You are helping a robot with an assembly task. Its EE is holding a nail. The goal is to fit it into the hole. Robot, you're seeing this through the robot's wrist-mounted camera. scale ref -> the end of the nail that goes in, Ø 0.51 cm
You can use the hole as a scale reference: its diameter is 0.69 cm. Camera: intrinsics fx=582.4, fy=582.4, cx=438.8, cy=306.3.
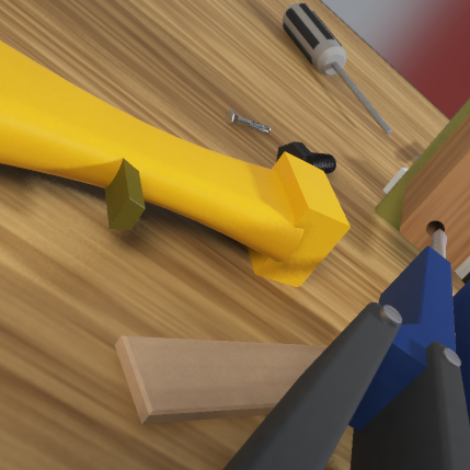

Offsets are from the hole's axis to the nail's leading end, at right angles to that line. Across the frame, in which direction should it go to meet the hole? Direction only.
left
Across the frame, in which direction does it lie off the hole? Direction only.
right
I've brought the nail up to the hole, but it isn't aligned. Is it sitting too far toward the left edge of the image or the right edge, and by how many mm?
The right edge, 1.5 mm
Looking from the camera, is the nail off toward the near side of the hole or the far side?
Near side
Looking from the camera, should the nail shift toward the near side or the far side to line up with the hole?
Far side
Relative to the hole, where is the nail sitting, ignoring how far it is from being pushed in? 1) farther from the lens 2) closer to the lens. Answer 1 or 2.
2
